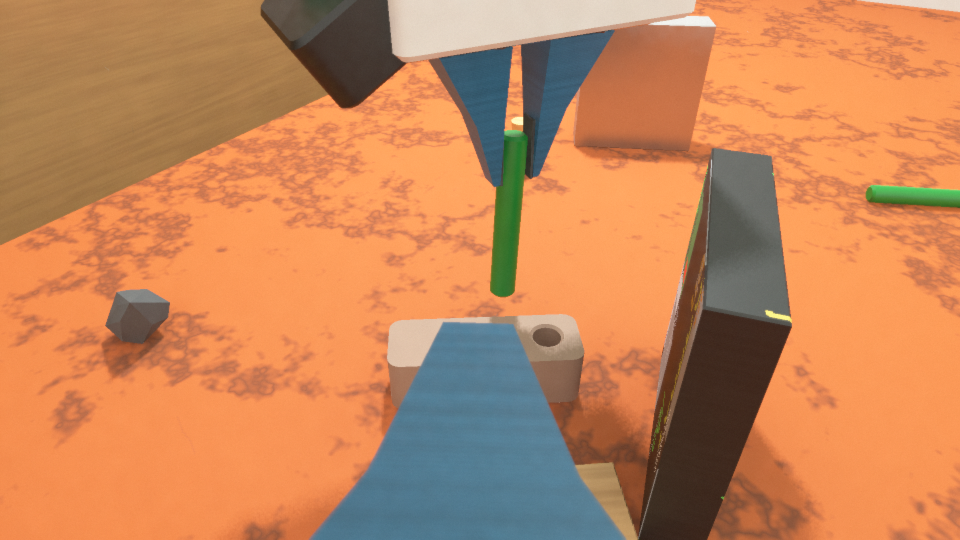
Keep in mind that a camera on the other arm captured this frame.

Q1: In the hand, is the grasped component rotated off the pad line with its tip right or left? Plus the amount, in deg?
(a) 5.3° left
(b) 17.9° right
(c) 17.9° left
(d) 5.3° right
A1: a
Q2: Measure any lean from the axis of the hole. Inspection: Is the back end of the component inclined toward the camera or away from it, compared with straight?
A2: The back end is inclined 5.1° away from the camera.
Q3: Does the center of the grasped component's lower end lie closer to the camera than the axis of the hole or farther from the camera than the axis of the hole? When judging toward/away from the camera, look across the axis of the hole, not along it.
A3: Farther
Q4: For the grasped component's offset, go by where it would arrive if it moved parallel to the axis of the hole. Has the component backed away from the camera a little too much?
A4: Yes
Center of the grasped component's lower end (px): (502, 292)
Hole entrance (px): (547, 335)
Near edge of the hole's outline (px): (546, 344)
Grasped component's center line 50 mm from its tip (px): (510, 180)
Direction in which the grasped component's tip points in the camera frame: [-0.04, 0.86, 0.52]
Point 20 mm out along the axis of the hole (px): (550, 294)
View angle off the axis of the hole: 48.4°
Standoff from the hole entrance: 1.7 mm
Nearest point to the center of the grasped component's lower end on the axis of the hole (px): (547, 331)
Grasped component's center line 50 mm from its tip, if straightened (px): (506, 185)
